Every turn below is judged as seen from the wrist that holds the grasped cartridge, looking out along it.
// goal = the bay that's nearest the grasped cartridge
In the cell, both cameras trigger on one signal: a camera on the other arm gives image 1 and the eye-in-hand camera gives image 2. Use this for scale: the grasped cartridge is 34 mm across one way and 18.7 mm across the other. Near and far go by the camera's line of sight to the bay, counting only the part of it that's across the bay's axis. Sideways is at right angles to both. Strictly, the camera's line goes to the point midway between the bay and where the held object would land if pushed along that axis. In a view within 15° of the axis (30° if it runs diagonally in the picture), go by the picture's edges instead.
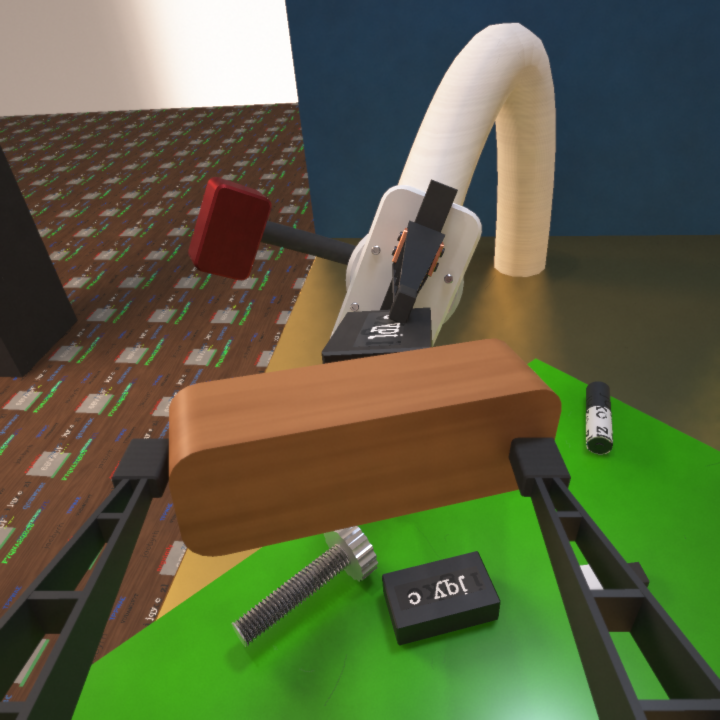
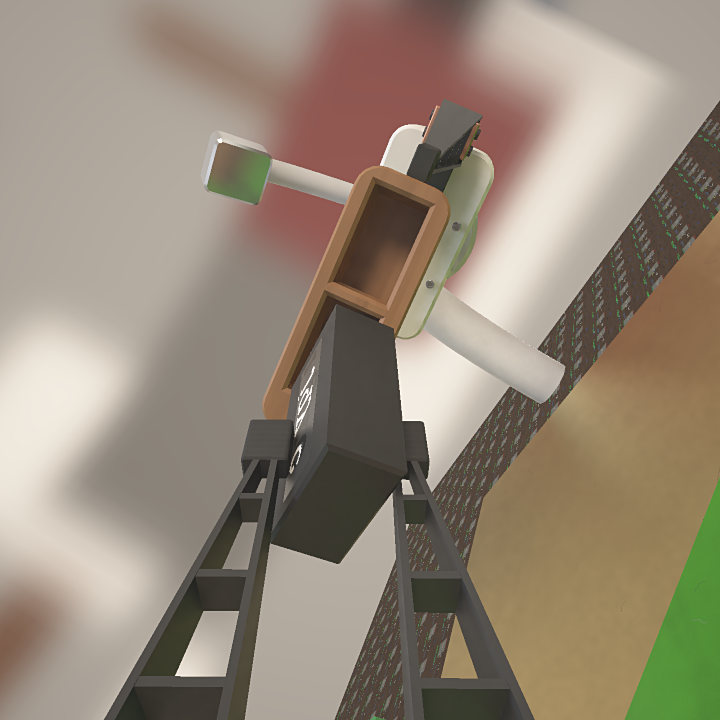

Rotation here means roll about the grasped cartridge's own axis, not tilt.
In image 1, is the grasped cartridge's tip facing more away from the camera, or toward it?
toward
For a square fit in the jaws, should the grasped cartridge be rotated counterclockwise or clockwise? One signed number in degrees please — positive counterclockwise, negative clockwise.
25
